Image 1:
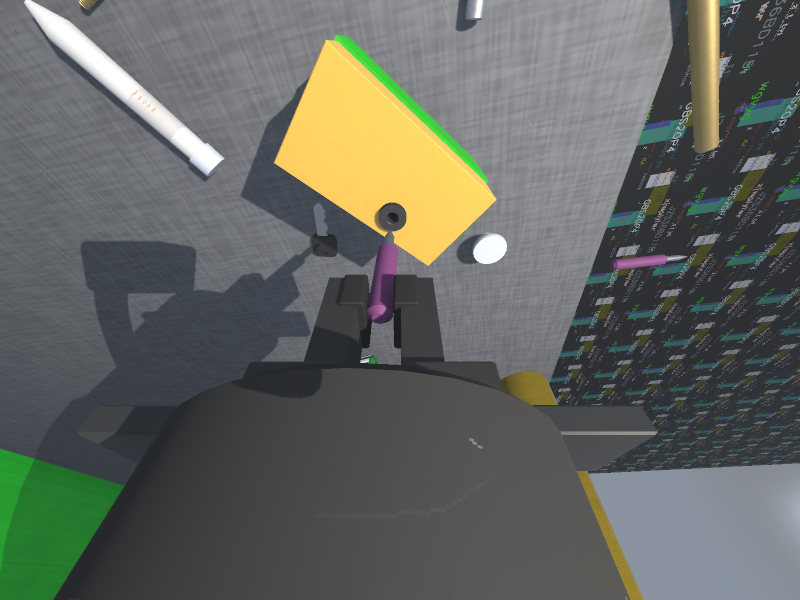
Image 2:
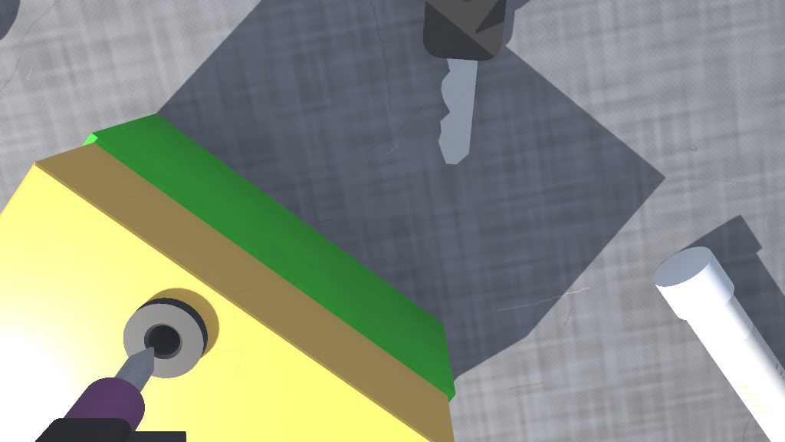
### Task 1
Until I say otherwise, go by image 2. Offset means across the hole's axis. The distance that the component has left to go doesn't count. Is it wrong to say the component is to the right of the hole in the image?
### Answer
No
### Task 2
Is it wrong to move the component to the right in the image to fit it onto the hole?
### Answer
Yes
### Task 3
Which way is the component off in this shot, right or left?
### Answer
It's off to the right.
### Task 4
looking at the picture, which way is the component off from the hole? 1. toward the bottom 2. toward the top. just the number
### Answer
2
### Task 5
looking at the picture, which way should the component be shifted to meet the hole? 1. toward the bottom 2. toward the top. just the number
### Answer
1
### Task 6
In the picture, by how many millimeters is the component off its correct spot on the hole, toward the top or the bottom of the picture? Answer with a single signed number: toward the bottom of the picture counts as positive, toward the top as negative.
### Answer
-2 mm
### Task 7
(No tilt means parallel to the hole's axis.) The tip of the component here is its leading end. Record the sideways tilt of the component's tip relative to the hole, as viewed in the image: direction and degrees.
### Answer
Left, 2°
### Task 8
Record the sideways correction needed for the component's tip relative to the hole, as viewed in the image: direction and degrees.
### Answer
Right, 2°
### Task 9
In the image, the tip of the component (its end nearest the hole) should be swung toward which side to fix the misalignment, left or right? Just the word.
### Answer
right
